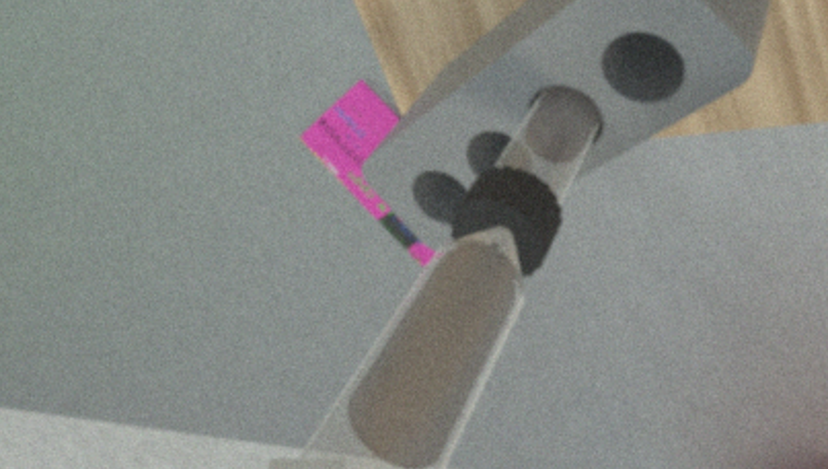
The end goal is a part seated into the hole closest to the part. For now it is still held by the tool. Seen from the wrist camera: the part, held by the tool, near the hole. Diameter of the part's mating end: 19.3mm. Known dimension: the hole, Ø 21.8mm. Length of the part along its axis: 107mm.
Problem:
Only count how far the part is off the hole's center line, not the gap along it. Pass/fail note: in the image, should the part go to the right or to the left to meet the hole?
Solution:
To the right

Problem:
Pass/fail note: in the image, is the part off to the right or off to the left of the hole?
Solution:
Off to the left

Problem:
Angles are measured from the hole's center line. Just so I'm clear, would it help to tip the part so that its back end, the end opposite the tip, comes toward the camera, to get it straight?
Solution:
No

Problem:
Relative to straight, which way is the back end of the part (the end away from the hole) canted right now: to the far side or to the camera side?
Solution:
Camera side

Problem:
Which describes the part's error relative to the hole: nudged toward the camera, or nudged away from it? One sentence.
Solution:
It's nudged away from the camera.

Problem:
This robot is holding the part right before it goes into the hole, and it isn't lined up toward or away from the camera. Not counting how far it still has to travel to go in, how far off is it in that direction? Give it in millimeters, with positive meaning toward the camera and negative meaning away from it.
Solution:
-7 mm

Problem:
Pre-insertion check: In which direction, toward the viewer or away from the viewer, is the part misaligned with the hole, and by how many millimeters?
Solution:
Away from the viewer, 7 mm
